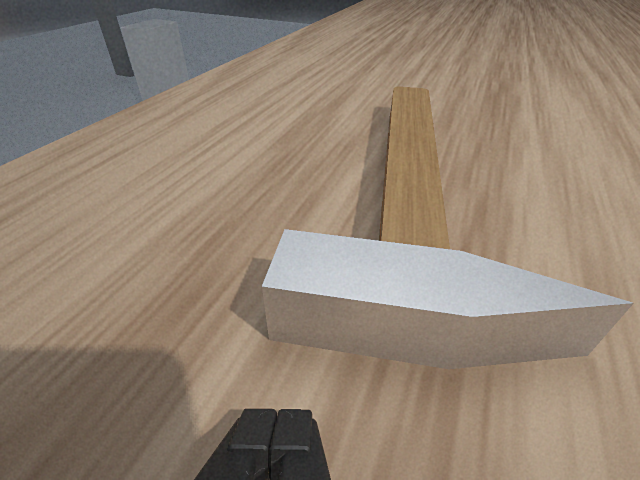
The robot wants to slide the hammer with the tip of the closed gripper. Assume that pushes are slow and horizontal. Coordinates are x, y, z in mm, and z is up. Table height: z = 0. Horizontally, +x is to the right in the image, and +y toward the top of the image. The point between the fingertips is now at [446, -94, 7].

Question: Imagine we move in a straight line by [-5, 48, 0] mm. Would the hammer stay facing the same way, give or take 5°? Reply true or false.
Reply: false
